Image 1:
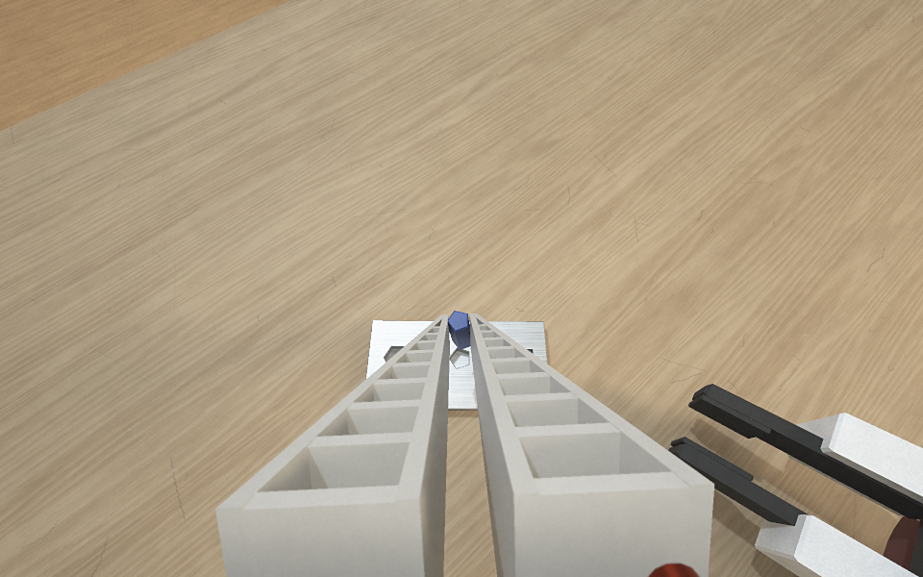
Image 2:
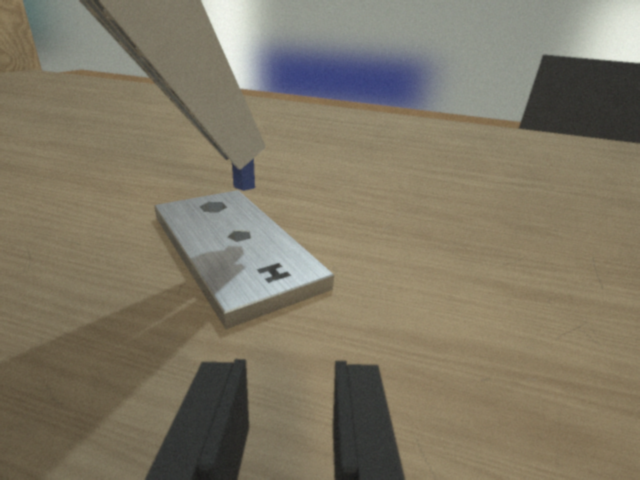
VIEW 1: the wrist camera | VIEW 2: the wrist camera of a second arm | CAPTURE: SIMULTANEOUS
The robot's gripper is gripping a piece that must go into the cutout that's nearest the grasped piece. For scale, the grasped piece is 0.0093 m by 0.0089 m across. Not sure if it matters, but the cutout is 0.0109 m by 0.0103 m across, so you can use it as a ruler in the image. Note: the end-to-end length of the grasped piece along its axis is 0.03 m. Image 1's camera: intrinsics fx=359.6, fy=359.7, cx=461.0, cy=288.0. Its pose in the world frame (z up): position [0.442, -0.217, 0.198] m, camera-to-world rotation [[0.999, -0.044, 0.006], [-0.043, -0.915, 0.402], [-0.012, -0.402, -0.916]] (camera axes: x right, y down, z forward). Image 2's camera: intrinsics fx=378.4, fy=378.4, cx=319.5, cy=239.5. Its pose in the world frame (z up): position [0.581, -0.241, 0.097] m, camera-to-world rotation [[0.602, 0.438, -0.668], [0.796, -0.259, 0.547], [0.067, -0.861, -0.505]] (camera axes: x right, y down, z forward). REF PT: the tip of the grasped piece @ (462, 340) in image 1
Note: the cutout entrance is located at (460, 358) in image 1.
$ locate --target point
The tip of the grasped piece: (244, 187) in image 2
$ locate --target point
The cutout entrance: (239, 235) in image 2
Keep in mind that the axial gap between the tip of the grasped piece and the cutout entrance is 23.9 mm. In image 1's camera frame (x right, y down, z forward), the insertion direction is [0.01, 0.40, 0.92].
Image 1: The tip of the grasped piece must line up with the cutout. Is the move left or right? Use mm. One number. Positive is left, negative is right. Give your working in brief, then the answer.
Lower end at (462, 340), cutout at (460, 358)
Gap along the axis ≈ 23.9 mm
Pushed straight in, it lands at (463, 352)
Its miss has a component of 3.1 px right
Scale that way ≈ 1.88 px/mm
Offset = 3.1 / 1.88 = 1.6 mm
Answer: +1.6

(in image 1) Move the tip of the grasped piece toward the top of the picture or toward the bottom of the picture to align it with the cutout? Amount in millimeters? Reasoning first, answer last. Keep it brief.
Lower end at (462, 340), cutout at (460, 358)
Gap along the axis ≈ 23.9 mm
Pushed straight in, it lands at (463, 352)
Its miss has a component of 5.2 px toward the top of the picture
Scale that way ≈ 1.86 px/mm
Offset = 5.2 / 1.86 = 2.8 mm
Answer: 2.8 mm down
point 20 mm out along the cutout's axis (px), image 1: (459, 348)
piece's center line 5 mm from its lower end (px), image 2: (244, 176)
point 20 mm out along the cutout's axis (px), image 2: (237, 195)
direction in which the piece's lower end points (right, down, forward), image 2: [-0.04, 0.88, 0.47]
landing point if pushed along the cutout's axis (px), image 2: (246, 235)
